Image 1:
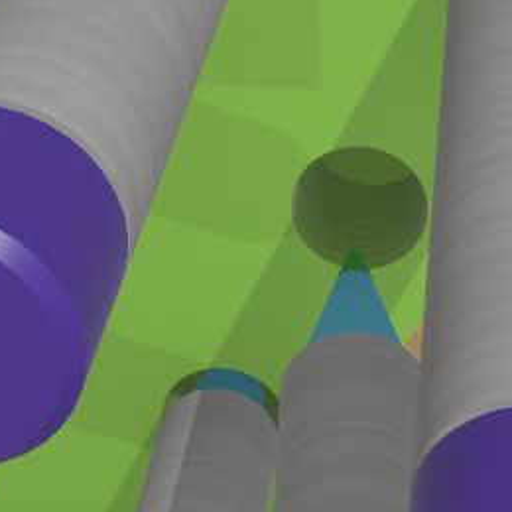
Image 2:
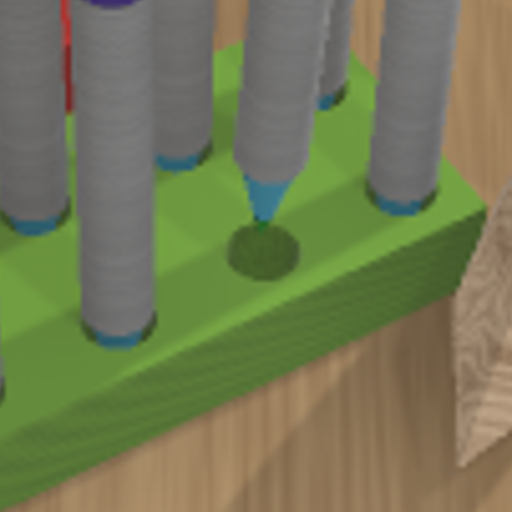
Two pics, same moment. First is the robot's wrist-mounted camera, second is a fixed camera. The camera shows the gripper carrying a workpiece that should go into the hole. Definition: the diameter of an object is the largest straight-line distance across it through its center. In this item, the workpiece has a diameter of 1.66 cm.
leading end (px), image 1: (354, 255)
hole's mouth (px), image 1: (359, 209)
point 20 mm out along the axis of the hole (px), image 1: (347, 285)
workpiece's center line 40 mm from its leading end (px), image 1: (354, 451)
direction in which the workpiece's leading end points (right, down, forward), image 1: [0.00, -0.61, 0.79]
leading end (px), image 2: (261, 230)
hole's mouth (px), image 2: (262, 251)
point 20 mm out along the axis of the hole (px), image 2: (265, 196)
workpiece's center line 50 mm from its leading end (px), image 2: (278, 96)
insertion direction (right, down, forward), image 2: [-0.05, 0.60, 0.80]
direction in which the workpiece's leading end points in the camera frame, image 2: [-0.09, 0.53, 0.84]
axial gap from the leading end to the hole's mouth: 9.5 mm
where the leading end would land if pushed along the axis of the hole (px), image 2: (259, 256)
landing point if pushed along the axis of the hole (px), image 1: (359, 220)
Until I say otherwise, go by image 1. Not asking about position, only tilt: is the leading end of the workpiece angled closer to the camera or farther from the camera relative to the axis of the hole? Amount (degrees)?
closer, 2.3 deg
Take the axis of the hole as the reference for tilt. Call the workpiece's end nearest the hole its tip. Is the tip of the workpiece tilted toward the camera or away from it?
toward
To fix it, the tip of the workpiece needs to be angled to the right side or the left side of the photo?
It needs to be angled to the right side.
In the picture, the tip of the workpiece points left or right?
left
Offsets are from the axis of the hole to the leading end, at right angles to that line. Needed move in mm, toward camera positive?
1.6 mm
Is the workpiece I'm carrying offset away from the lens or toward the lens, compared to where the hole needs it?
It's offset away from the lens.
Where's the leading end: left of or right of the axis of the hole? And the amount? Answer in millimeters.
right, 0.3 mm
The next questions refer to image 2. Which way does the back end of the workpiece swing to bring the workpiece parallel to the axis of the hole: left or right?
left
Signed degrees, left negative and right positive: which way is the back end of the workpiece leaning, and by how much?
+2.4°
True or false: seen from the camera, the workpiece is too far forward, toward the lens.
True
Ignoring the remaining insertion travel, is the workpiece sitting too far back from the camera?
No.
